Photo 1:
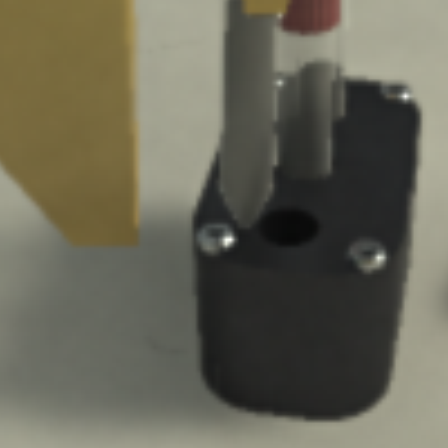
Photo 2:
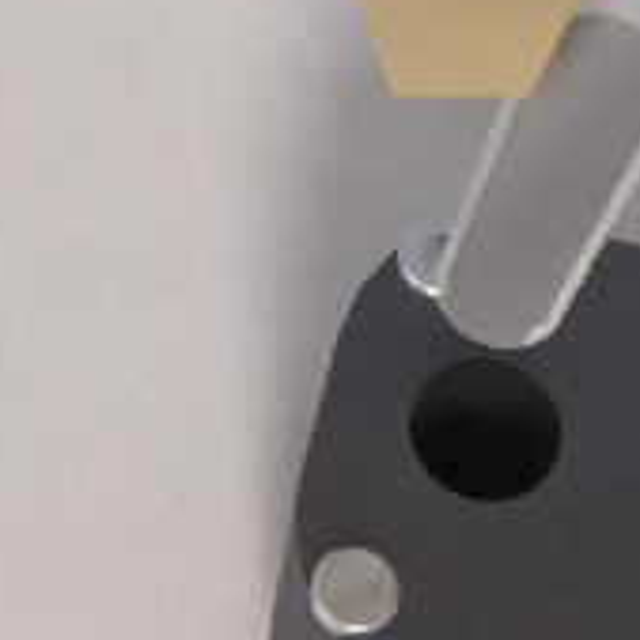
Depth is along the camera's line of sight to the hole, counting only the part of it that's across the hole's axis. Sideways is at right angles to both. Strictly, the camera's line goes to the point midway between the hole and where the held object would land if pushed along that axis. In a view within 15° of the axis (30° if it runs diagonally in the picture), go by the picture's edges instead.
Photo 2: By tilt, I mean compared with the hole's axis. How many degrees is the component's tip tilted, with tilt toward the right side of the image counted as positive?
-2°

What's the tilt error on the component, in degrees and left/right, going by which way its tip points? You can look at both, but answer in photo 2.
2° left

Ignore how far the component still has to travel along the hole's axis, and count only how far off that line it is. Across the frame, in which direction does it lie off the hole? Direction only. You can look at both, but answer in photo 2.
left

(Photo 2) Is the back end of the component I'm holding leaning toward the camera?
Yes.

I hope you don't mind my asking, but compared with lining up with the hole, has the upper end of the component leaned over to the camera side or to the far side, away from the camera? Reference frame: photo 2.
Camera side

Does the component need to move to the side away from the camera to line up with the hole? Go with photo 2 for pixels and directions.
No
